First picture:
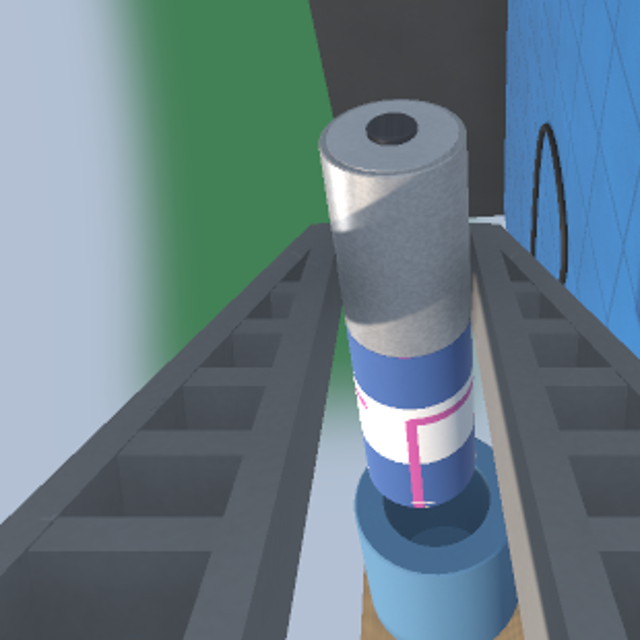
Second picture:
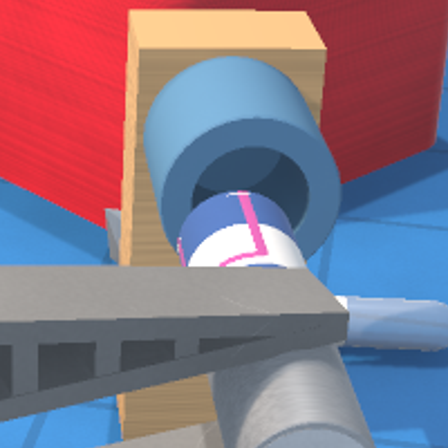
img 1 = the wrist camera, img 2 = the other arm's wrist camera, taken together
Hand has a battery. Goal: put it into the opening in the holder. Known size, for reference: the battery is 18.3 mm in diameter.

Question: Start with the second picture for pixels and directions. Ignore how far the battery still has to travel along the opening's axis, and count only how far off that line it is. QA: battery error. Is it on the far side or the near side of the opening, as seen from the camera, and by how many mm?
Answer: Near side, 3.4 mm
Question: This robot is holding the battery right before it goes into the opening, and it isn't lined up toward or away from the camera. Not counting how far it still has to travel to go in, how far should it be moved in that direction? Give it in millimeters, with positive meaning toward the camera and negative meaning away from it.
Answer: -3.4 mm
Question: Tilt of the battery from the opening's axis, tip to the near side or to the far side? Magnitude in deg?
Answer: near side, 1°
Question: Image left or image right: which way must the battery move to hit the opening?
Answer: Image right
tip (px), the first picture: (421, 460)
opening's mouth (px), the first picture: (436, 496)
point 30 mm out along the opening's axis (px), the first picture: (425, 389)
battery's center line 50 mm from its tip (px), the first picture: (400, 229)
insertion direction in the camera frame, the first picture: [0.08, 0.81, 0.58]
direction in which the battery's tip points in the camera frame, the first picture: [0.07, 0.81, 0.58]
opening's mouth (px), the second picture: (250, 201)
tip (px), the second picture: (234, 241)
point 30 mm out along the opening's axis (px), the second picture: (280, 284)
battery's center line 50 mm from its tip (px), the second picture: (289, 417)
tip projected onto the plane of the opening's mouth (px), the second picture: (219, 193)
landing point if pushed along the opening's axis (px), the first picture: (428, 523)
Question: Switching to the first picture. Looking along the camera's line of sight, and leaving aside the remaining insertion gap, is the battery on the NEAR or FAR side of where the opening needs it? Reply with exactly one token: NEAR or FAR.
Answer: NEAR
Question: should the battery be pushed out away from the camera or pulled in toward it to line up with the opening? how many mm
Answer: pushed out away from the camera, 5.3 mm
